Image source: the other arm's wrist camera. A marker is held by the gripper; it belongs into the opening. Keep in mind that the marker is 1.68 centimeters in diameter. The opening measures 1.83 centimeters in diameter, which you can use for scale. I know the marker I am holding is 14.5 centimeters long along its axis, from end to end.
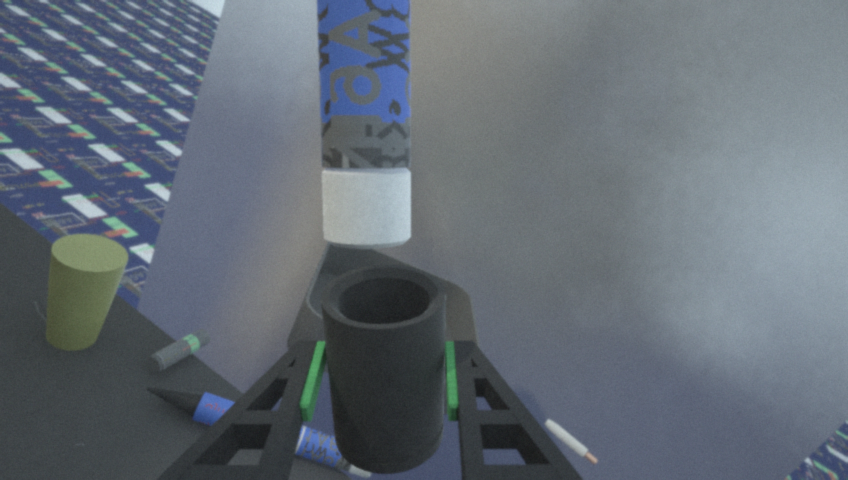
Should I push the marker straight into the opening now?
Not yet. Tilt the marker's tail end 14° nearer to the camera, pivoting on its leading end. Shift the marker 0.3 cm to the right and 0.4 cm nearer to the camera. Then guide it straight in.

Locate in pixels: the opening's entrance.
[383, 293]

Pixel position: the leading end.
[367, 241]

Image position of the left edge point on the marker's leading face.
[329, 241]

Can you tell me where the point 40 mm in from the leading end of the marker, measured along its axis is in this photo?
[364, 25]

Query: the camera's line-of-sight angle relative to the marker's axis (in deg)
80°

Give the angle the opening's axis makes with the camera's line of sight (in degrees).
59°

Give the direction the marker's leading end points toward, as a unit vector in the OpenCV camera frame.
[0.00, 0.98, 0.18]

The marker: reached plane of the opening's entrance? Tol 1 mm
no

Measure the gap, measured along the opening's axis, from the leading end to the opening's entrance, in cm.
0.9 cm

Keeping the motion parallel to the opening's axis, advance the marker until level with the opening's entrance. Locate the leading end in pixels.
[369, 282]
